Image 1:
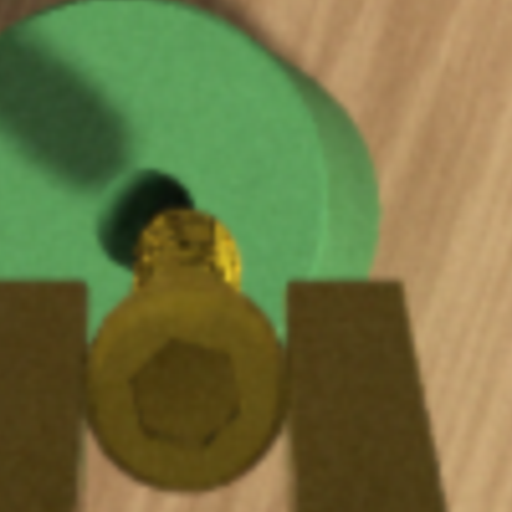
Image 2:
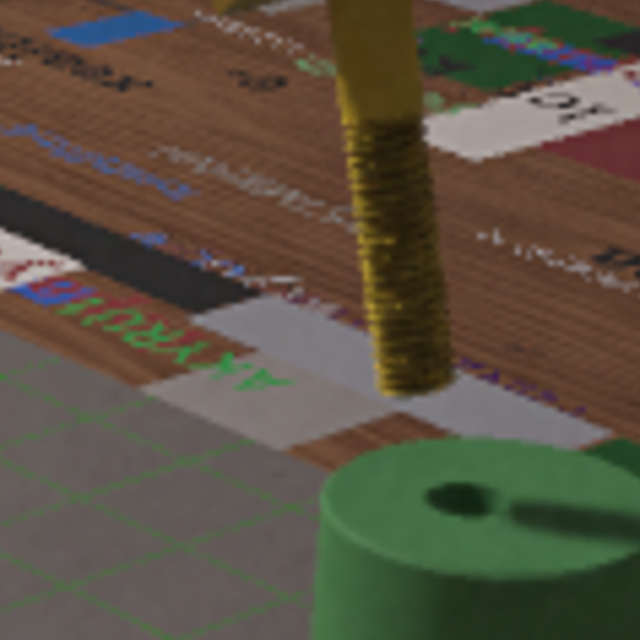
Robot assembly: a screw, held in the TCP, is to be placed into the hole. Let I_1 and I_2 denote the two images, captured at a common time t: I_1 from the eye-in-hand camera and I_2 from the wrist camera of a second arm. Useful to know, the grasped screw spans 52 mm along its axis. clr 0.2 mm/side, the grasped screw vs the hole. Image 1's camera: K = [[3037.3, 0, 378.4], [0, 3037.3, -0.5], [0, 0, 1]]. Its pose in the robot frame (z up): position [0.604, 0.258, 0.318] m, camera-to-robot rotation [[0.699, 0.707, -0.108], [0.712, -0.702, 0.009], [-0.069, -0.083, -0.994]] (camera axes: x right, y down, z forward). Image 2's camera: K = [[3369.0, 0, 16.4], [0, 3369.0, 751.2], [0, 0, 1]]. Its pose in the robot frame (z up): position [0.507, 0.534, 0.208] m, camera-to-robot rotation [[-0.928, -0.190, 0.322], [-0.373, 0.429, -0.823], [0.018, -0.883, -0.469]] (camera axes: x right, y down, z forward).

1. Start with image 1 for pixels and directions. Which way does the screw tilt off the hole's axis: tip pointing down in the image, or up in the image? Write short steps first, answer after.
Tip at (187, 257)
50 mm back along its center line: (186, 389)
If it were straight, that would be at (77, 259)
The difference has a component of 131.0 px down in the image
At about 16.73 px/mm, that's 131.0 / 16.73 = 7.8 mm
Its back end leans asin(7.8 / 50) = 9° that way, so its tip points up in the image
Final answer: up
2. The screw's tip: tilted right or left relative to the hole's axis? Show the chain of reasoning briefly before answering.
Tip at (187, 257)
50 mm back along its center line: (186, 389)
If it were straight, that would be at (77, 259)
The difference has a component of 106.9 px right
At about 16.5 px/mm, that's 106.9 / 16.5 = 6.5 mm
Its back end leans asin(6.5 / 50) = 7° that way, so its tip points left
Final answer: left
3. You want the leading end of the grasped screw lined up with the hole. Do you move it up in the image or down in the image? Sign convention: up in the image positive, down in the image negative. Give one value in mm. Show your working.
Tip at (187, 257), hole at (145, 221)
Gap along the axis ≈ 11.7 mm
Pushed straight in, it lands at (206, 257)
Its miss has a component of 36.7 px down in the image
Scale that way ≈ 12.48 px/mm
Offset = 36.7 / 12.48 = 2.9 mm
Final answer: 2.9
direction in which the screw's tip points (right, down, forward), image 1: [-0.06, -0.07, 1.00]
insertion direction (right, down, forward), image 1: [0.07, 0.08, 0.99]
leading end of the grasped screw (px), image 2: (417, 385)
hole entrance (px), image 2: (467, 499)
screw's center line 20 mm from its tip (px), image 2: (392, 184)
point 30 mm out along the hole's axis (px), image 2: (492, 207)
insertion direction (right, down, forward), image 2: [-0.02, 0.88, 0.47]
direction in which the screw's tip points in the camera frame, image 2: [0.16, 0.91, 0.38]
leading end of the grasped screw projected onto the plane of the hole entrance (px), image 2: (408, 496)
